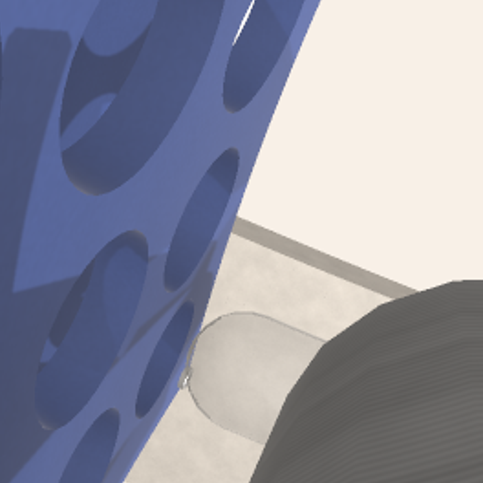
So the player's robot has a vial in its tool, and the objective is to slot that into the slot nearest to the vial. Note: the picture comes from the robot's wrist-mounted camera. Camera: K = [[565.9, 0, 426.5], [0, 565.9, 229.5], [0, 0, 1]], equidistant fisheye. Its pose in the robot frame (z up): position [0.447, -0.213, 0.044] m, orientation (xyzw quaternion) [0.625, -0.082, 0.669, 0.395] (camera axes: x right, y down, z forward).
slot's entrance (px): (165, 359)
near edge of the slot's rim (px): (152, 354)
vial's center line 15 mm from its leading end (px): (266, 381)
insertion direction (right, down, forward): [-0.90, -0.42, -0.13]
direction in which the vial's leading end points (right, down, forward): [-0.90, -0.40, -0.17]
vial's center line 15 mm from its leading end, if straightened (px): (265, 383)
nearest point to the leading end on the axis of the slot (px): (182, 368)
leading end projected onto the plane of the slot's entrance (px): (173, 339)
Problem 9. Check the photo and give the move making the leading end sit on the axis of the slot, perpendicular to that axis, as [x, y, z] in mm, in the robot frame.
[-3.1, -2.6, -0.2]
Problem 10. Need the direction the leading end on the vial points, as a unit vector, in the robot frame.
[0.04, -0.01, -1.00]
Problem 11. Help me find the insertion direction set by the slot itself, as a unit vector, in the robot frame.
[0.08, -0.02, -1.00]
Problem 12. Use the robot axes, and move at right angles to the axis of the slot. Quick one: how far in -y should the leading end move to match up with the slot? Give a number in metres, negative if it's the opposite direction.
0.0026
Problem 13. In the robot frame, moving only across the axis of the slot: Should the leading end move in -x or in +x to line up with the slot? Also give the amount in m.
-x, 0.0031 m
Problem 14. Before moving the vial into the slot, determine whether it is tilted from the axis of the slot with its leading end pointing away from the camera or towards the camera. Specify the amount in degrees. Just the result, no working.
towards, 2 deg
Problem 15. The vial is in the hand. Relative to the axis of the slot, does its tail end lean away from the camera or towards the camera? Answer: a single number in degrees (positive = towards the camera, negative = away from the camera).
-2
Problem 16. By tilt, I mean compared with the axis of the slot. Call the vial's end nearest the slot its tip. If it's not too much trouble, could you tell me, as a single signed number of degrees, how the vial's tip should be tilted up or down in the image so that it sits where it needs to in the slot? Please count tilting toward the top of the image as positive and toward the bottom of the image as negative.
+2°
